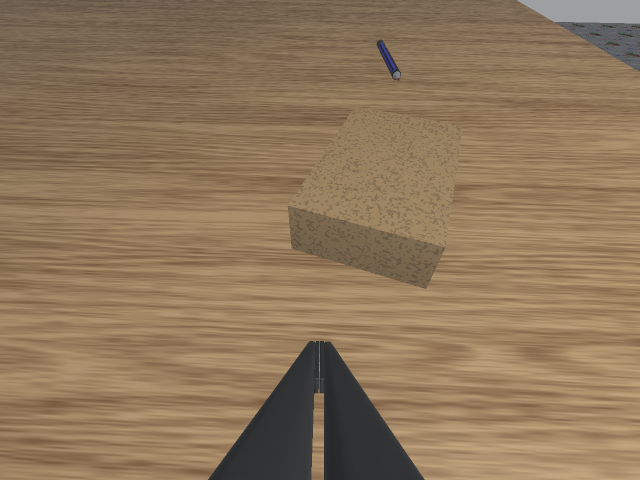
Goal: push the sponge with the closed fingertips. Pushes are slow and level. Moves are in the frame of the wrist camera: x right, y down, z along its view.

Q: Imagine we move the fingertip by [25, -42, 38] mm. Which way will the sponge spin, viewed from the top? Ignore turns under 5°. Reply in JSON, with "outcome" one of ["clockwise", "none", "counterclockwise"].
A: {"outcome": "none"}
